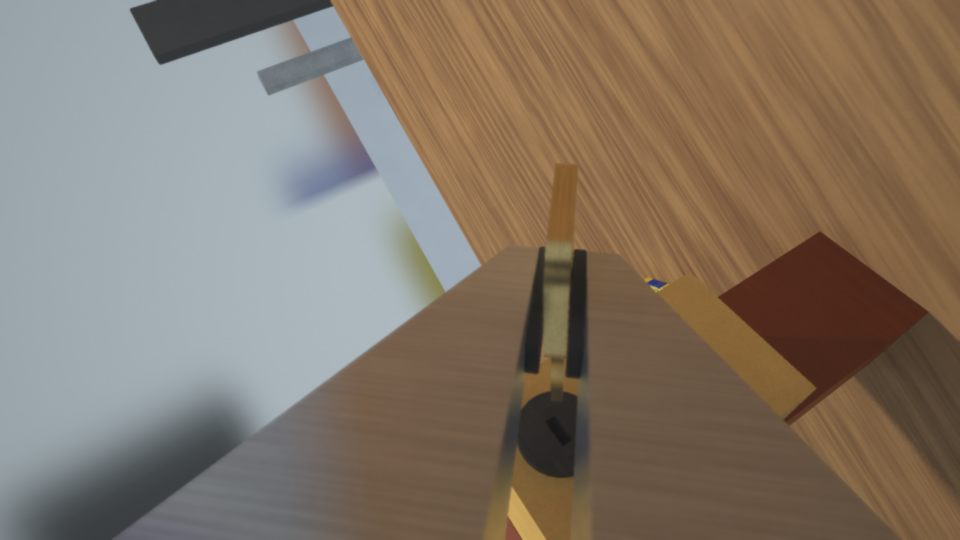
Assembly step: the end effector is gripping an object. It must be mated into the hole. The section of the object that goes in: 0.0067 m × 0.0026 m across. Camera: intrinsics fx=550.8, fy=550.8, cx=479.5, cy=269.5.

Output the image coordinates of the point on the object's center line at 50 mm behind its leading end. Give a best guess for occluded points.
(561, 241)
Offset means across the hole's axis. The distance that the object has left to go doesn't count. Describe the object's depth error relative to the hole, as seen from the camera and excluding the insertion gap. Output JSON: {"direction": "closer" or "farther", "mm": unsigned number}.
{"direction": "farther", "mm": 4.0}
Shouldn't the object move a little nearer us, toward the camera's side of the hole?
Yes
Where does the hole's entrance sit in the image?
(558, 430)
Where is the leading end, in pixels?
(556, 397)
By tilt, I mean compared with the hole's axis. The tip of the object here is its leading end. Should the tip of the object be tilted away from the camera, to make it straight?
Yes
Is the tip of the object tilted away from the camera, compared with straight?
No
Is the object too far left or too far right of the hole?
left
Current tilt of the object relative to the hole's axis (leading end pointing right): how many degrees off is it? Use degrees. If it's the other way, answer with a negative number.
4
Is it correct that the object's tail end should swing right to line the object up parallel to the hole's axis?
yes
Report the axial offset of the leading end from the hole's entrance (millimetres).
9.3 mm
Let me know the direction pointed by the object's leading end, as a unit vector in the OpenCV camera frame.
[0.09, 0.67, 0.74]
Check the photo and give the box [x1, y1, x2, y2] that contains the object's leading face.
[550, 392, 562, 402]
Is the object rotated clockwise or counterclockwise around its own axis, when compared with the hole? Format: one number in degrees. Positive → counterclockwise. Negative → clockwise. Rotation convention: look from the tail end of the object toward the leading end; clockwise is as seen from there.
-41
